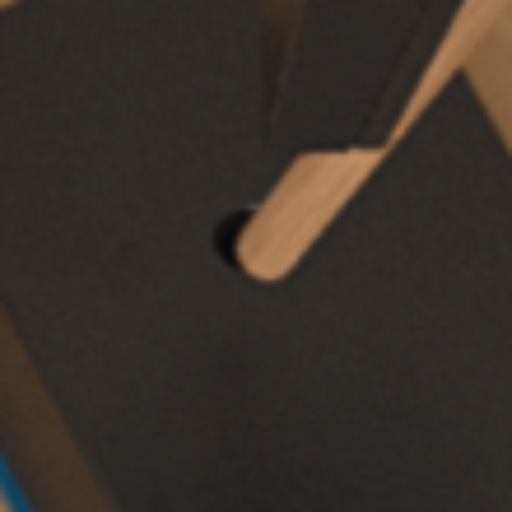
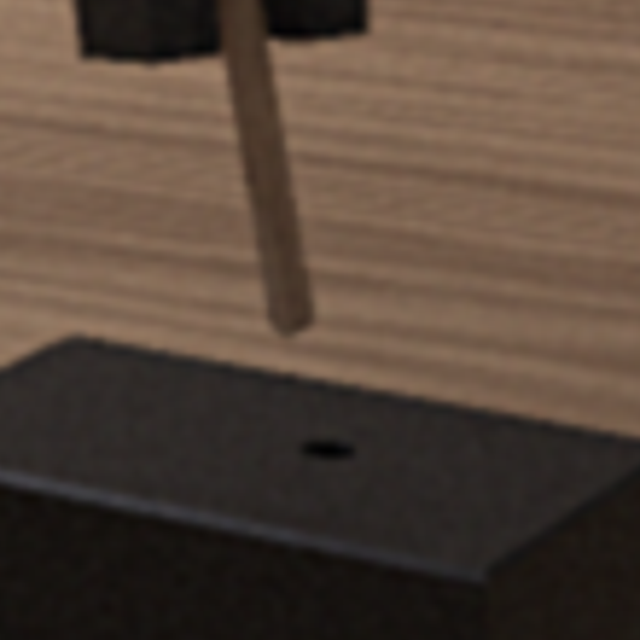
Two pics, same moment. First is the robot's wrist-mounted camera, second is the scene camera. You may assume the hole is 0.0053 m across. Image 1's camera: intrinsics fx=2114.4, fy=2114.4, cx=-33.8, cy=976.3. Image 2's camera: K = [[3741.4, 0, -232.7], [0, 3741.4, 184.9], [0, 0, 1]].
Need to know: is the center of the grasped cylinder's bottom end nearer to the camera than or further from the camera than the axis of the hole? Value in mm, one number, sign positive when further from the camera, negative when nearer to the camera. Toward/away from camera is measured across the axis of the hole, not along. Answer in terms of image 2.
+5.2
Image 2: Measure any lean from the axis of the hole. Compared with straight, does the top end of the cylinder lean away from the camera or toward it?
toward
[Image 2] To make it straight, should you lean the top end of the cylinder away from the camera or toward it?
away
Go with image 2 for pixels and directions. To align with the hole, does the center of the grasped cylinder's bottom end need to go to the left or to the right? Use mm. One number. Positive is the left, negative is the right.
-3.5
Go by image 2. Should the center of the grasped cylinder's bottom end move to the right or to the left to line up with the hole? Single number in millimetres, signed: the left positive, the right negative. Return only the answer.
-3.5
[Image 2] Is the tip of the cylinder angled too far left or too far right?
Too far right
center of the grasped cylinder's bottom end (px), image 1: [265, 251]
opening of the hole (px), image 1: [247, 237]
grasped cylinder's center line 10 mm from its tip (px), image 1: [308, 196]
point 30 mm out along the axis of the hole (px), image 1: [304, 34]
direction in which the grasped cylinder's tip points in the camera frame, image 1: [-0.17, 0.06, 0.98]
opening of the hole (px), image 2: [328, 449]
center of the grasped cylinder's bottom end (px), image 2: [293, 326]
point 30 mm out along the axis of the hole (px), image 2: [334, 147]
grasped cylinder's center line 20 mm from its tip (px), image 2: [260, 132]
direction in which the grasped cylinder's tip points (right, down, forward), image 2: [0.20, 0.94, 0.28]
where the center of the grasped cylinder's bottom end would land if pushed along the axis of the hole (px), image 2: [291, 431]
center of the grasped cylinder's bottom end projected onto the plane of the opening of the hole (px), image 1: [247, 311]
